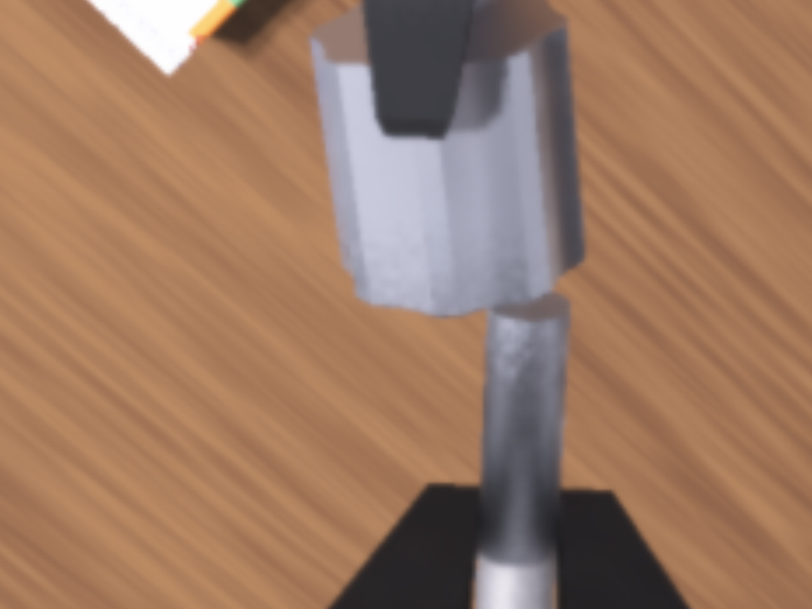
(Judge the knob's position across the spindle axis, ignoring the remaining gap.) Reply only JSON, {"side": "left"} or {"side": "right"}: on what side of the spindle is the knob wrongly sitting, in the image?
{"side": "left"}
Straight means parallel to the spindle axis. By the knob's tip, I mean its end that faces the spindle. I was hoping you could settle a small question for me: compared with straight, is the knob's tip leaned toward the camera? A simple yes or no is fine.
No
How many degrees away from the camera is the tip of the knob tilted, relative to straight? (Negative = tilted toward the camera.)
3°
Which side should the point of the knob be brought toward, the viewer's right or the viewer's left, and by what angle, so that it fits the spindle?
The viewer's left, 7°
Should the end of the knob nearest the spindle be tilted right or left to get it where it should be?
left
